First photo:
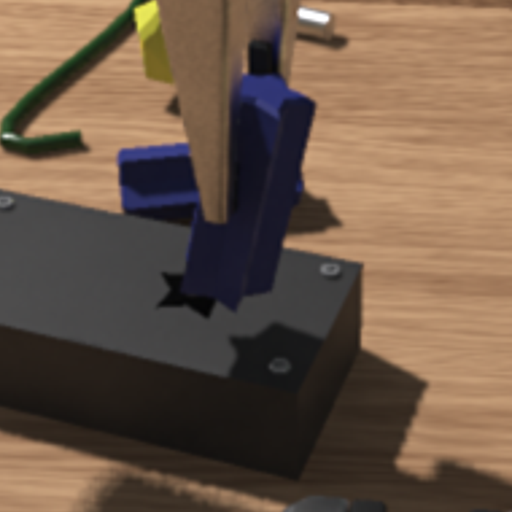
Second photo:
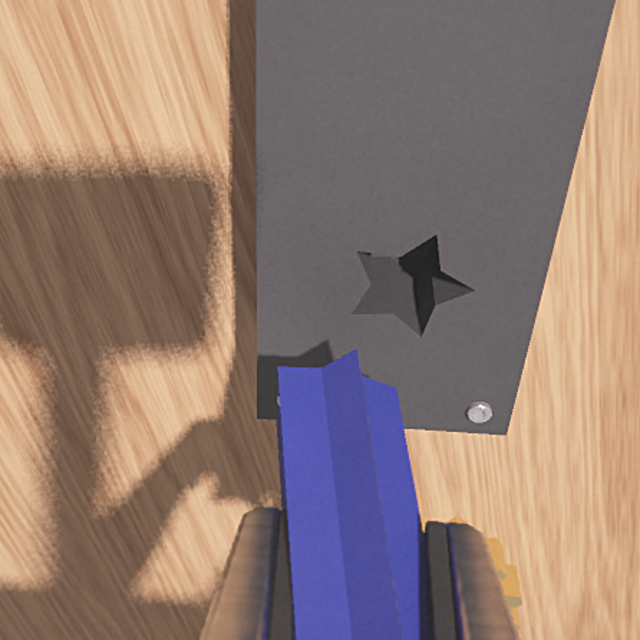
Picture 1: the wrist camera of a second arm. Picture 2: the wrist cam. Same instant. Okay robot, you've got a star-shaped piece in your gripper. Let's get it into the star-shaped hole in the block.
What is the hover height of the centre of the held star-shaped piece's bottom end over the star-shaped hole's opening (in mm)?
11.6 mm
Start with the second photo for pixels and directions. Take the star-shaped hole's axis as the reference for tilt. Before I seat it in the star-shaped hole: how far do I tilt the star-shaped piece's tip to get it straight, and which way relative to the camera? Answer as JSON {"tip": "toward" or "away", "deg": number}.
{"tip": "away", "deg": 10.8}
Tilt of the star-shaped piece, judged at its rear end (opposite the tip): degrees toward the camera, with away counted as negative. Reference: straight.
-10.8°
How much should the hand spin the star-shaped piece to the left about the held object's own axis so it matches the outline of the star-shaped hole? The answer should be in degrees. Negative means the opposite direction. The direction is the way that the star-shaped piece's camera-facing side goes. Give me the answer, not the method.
0.7
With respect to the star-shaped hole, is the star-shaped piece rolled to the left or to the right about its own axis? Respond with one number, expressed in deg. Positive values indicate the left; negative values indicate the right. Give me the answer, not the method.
-0.7
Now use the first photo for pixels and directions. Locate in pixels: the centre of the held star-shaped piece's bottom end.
(221, 287)
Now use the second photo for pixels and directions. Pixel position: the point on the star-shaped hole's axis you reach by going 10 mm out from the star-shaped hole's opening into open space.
(411, 328)
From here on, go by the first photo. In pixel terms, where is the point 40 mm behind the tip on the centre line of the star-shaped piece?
(261, 109)
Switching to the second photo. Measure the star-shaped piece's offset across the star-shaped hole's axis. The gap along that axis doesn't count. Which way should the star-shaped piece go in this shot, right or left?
It should go right.
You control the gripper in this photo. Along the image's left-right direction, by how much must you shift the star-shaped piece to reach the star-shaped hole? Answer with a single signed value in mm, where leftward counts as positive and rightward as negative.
-11.7 mm
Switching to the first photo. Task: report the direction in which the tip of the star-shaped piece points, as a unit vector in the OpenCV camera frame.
[-0.20, 0.87, 0.46]
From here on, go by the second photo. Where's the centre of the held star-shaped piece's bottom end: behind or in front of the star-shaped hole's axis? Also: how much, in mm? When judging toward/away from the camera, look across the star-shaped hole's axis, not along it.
behind, 9.2 mm
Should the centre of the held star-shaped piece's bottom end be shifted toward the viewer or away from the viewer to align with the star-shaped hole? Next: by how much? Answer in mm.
toward, 9.2 mm
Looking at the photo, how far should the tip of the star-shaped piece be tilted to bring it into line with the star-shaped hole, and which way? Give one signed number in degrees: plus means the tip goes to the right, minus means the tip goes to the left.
6.8°
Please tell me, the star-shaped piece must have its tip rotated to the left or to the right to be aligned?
To the right.
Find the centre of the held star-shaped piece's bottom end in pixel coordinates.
(329, 384)
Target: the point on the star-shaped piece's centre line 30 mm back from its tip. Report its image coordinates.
(353, 579)
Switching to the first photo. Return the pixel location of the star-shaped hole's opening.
(196, 290)
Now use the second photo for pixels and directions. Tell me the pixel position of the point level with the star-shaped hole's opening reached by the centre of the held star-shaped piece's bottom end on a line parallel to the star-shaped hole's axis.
(332, 334)
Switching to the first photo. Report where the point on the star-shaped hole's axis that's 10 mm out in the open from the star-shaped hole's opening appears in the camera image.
(194, 251)
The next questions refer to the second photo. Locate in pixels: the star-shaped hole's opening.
(408, 286)
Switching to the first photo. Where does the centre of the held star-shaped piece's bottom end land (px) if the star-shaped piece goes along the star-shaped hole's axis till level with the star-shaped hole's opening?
(223, 332)
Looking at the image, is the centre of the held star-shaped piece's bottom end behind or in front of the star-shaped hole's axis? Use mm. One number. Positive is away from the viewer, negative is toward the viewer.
-14.0
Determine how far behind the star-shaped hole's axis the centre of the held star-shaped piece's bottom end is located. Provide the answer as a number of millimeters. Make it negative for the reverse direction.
-14.0
